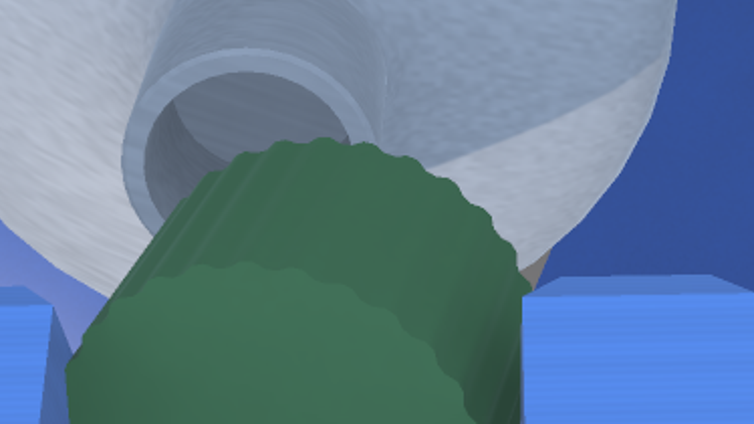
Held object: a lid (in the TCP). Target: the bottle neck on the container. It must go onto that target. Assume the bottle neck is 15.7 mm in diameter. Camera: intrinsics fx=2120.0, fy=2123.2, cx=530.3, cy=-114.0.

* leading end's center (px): (342, 320)
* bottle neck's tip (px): (249, 168)
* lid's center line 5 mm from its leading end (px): (317, 367)
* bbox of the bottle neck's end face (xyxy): [121, 50, 378, 281]
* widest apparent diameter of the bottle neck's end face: 258 px
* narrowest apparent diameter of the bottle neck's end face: 229 px
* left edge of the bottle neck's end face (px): (121, 148)
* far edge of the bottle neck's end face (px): (232, 279)
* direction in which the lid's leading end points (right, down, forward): [0.18, -0.32, 0.93]
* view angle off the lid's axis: 34°
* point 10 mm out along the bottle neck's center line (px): (231, 249)
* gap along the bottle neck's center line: 13 mm
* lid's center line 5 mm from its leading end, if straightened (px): (336, 369)

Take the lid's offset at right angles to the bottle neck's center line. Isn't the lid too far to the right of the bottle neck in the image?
Yes

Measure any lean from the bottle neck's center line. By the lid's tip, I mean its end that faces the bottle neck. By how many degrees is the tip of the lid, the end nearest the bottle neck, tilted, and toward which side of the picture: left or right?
12° to the right

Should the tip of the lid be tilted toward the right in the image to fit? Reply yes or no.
no

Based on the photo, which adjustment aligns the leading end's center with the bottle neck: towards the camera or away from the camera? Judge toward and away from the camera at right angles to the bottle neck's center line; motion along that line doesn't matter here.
towards

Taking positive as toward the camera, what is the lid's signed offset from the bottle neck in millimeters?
-2 mm
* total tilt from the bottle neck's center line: 12°
